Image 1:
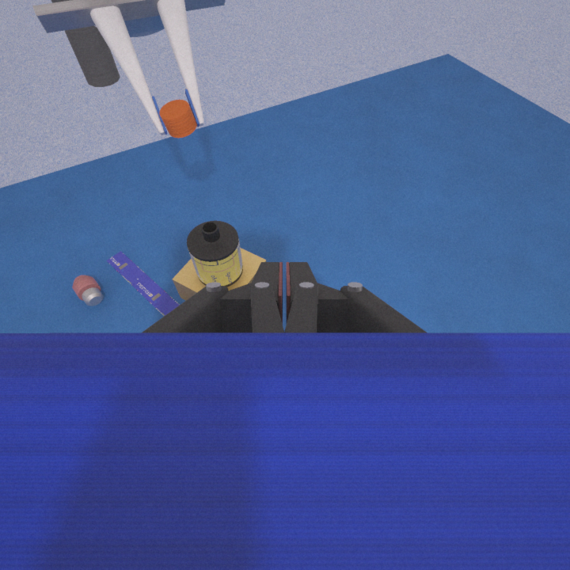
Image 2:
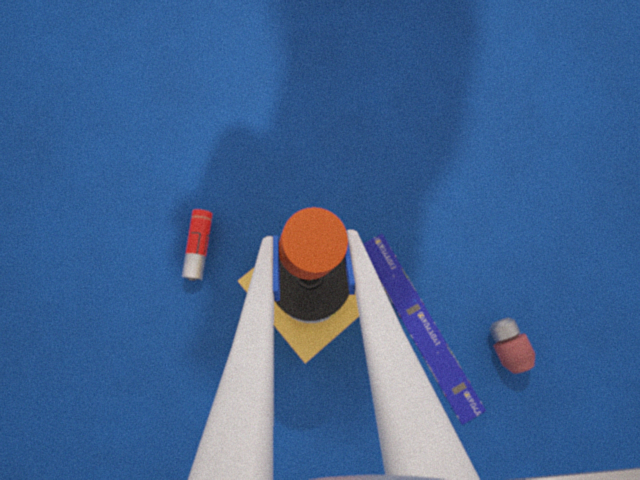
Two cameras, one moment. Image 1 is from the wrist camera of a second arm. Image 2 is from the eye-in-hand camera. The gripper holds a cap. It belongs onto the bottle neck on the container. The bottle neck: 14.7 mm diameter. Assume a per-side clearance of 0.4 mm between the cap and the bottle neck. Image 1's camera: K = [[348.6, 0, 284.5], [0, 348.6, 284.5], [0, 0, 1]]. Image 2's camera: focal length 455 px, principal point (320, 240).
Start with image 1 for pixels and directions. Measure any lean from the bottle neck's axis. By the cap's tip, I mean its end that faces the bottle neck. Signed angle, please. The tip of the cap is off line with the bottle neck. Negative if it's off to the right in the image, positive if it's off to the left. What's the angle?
-10°
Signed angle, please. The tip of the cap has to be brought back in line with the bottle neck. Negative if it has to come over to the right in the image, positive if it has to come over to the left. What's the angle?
10°
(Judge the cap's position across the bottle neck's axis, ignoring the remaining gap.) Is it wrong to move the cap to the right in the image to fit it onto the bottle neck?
No
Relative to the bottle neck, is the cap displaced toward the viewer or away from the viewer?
Away from the viewer
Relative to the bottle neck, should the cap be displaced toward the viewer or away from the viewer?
Toward the viewer
